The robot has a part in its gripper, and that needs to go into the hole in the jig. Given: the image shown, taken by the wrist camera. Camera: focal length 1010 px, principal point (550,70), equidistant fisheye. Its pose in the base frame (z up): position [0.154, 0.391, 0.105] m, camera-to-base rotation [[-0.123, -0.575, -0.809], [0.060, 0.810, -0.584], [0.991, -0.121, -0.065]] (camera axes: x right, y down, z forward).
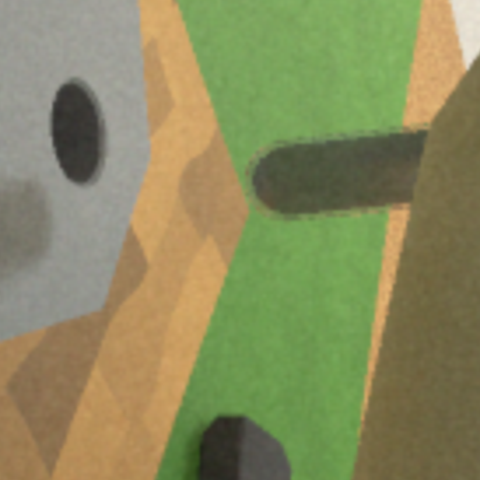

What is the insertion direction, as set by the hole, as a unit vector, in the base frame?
[0.00, 0.00, -1.00]
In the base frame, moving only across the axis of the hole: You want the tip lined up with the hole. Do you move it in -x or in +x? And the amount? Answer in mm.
+x, 5.0 mm
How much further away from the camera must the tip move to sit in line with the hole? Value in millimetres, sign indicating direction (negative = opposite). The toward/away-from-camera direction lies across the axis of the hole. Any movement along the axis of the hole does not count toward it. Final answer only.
-1.1
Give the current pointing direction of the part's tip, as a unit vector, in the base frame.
[0.07, 0.04, -1.00]
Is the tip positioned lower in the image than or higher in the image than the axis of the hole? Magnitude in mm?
lower, 7.4 mm
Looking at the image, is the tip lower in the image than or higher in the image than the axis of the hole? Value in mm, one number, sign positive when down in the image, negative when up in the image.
7.4
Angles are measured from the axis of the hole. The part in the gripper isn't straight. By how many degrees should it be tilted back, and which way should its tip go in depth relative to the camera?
4°, tip away from the camera
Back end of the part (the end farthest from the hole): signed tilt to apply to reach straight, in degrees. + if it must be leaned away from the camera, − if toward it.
-4°
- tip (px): (247,184)
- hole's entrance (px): (80,132)
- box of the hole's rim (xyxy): [53, 82, 104, 183]
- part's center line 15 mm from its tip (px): (387,169)
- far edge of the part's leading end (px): (252,183)
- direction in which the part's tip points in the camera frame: [-0.99, 0.12, -0.01]
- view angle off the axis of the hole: 59°
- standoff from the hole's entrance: 18.9 mm
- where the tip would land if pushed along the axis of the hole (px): (92,199)
